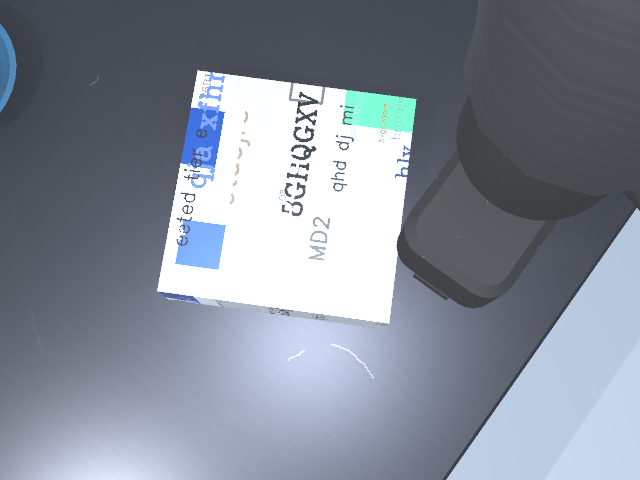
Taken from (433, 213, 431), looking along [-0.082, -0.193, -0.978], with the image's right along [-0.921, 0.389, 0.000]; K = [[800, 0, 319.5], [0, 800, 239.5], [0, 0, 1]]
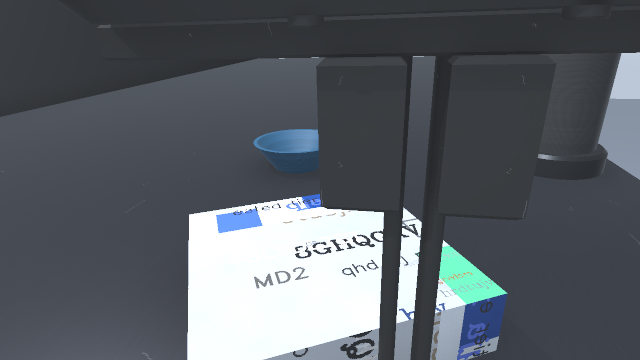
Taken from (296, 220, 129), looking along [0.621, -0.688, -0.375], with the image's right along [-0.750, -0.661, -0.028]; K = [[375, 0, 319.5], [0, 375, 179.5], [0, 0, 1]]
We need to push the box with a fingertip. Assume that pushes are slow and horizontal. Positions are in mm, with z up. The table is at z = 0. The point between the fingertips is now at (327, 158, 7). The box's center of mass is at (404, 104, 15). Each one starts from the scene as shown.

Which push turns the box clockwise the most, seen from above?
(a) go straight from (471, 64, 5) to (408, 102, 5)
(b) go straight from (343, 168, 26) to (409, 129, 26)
(b)

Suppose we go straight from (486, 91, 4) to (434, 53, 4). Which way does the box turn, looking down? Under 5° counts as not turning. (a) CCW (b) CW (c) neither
b

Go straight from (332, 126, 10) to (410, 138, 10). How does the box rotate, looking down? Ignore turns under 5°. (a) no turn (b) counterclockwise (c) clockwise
c

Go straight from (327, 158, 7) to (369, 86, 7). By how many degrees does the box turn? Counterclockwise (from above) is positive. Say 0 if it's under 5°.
26

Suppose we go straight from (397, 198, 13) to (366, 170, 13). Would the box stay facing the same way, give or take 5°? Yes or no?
No

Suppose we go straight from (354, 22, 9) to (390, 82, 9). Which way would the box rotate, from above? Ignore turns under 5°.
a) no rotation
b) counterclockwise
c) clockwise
a

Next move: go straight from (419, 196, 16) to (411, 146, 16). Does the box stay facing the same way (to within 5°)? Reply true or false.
true

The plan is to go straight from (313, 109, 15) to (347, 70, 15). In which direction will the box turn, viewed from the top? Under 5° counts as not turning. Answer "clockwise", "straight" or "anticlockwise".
anticlockwise
